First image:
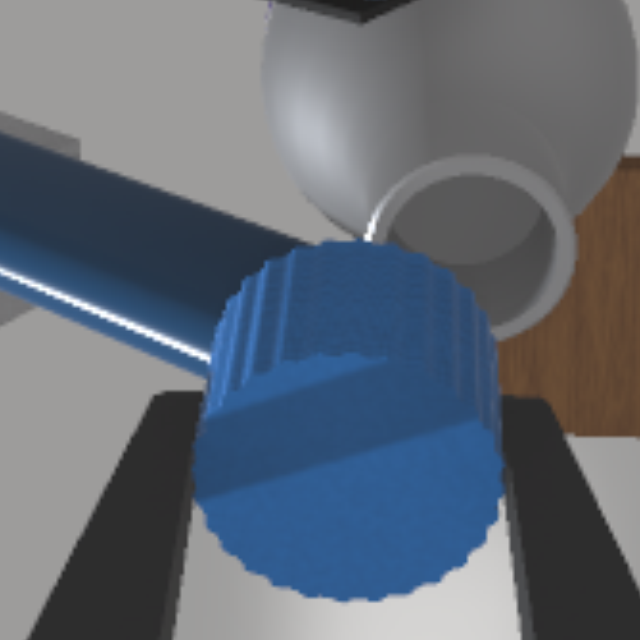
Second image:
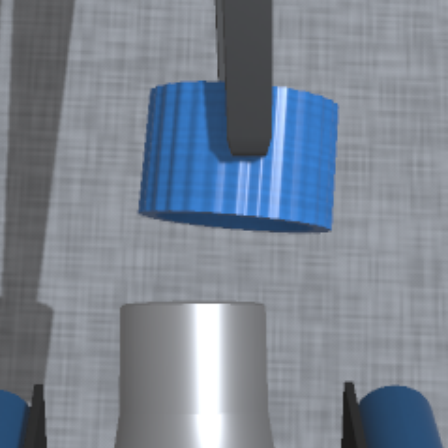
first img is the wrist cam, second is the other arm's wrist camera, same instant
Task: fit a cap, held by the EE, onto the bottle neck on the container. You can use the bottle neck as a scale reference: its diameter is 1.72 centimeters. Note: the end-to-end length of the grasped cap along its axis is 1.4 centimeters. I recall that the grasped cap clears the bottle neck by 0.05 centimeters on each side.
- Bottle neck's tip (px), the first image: (471, 253)
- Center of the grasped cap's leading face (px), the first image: (355, 359)
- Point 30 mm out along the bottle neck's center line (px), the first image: (498, 472)
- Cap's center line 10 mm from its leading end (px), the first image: (349, 444)
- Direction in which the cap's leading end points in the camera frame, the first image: [0.05, -0.40, 0.91]
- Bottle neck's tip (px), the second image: (192, 304)
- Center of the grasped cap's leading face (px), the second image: (234, 222)
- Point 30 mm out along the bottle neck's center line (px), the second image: (190, 57)
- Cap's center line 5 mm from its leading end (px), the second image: (237, 177)
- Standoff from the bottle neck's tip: 8.5 mm
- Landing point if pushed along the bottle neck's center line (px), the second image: (235, 300)
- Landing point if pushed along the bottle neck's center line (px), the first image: (355, 304)

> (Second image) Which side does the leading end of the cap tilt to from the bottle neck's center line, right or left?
Left

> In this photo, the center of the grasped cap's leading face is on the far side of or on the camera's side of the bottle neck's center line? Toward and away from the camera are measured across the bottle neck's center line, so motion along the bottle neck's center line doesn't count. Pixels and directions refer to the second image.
Camera's side

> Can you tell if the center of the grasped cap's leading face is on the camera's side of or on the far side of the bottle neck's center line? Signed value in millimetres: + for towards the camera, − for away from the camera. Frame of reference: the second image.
9.2

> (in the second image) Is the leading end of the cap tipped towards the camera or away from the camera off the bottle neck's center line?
Away

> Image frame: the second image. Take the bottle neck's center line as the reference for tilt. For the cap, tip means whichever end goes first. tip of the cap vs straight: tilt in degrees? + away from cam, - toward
+2°

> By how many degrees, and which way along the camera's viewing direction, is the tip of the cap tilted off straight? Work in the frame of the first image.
5° toward the camera

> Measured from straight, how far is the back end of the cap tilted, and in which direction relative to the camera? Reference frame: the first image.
5°, away from the camera
